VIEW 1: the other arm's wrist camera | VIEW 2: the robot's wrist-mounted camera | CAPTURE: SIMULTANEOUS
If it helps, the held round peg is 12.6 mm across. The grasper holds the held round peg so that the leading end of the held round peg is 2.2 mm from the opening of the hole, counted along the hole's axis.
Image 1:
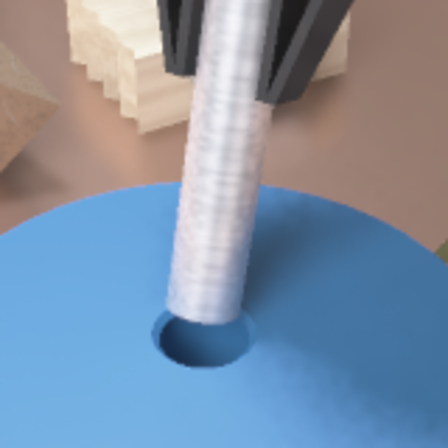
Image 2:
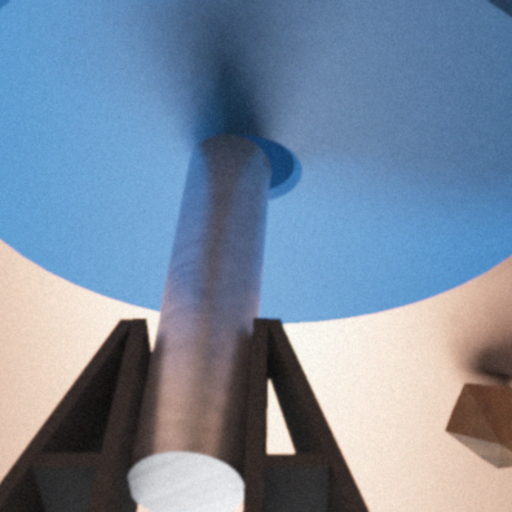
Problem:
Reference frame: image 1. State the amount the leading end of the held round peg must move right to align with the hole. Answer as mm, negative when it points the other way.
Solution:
0
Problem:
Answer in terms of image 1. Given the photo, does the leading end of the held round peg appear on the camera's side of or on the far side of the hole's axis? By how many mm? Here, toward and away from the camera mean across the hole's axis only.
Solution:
far side, 4 mm
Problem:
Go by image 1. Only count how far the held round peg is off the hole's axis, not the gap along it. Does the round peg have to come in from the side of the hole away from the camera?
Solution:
Yes
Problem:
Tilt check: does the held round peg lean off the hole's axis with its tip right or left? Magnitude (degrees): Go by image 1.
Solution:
left, 8°
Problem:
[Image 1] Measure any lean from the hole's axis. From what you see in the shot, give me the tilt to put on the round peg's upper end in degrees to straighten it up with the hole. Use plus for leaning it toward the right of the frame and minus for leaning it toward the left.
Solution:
-8°
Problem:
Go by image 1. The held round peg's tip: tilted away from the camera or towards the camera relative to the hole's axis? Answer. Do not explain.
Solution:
towards
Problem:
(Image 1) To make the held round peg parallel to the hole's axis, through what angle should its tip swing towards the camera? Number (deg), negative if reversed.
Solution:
-17
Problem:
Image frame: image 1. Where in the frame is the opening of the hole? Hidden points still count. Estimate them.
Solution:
[204, 332]
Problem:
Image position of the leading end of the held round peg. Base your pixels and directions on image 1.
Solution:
[202, 308]
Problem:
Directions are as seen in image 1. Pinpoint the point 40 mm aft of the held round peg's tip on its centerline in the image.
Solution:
[237, 69]
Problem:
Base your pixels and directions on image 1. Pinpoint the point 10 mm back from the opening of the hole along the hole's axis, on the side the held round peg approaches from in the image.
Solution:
[203, 286]
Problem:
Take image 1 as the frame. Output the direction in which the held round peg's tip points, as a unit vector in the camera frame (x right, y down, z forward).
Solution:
[-0.13, 0.85, 0.51]
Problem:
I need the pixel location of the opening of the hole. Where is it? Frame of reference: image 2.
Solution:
[245, 171]
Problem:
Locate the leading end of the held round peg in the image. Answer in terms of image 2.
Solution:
[229, 169]
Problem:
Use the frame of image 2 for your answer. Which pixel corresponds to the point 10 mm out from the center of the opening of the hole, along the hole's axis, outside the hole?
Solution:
[243, 225]
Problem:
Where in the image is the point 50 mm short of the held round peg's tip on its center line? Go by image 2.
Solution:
[194, 425]
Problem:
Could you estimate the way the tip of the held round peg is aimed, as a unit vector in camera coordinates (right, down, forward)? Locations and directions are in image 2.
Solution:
[0.03, -0.70, 0.71]
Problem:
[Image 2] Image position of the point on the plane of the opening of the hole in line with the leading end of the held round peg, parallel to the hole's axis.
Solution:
[230, 158]
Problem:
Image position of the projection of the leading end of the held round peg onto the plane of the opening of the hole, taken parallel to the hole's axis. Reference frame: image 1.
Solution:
[203, 317]
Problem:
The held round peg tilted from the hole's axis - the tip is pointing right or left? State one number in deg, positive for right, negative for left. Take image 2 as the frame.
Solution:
3
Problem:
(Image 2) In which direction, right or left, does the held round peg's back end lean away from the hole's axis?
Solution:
left
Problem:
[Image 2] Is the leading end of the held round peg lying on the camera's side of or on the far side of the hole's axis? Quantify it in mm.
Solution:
camera's side, 3 mm
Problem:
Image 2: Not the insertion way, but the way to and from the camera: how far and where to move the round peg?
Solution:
3 mm farther from the camera
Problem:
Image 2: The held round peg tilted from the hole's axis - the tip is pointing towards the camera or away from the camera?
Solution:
away
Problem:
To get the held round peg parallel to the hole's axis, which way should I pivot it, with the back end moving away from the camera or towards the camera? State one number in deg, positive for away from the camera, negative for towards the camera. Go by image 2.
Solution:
19
